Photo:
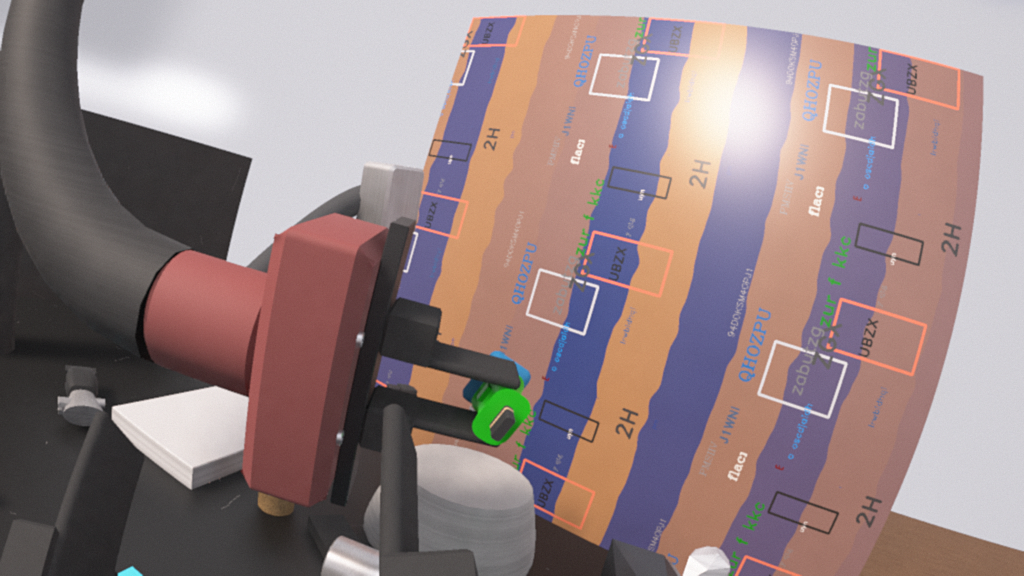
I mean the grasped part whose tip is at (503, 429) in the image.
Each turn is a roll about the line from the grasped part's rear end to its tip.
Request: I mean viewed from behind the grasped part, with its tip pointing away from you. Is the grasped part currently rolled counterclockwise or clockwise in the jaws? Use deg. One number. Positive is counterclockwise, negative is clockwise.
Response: +20
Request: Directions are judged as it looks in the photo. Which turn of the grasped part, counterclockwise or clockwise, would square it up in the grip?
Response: counterclockwise
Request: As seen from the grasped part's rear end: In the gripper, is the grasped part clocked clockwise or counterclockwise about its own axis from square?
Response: counterclockwise
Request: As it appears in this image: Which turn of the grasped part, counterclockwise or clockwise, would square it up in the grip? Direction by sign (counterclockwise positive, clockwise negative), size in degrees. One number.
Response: +20
